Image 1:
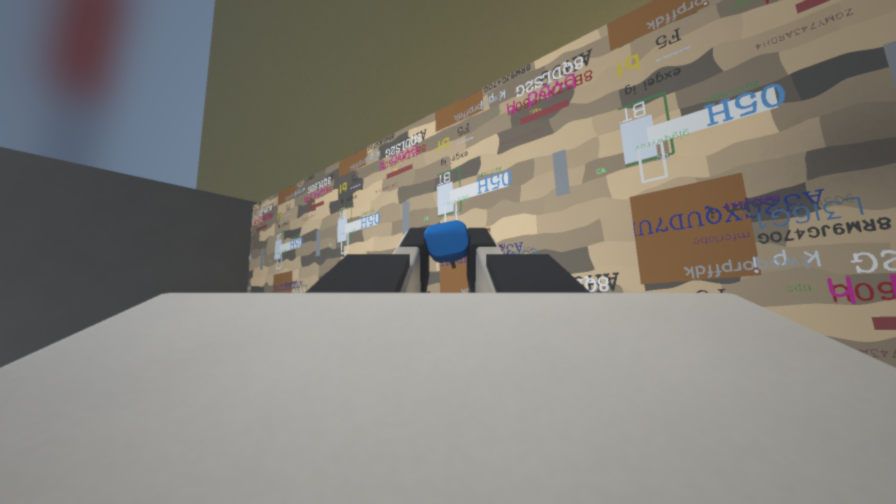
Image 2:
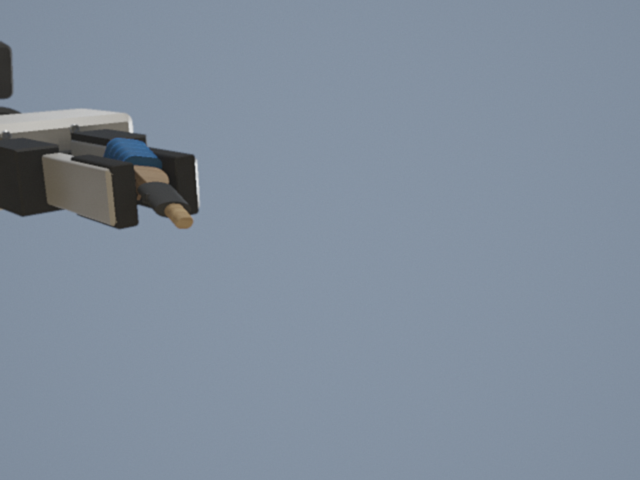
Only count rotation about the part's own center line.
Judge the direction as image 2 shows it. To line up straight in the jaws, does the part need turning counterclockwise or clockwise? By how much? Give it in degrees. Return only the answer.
counterclockwise, 12°
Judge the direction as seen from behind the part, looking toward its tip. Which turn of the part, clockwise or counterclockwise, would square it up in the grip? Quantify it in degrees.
clockwise, 12°
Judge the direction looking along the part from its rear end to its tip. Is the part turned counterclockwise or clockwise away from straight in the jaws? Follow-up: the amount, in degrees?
counterclockwise, 12°
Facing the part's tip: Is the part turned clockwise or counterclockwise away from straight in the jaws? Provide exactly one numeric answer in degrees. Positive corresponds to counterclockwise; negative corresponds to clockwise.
-12
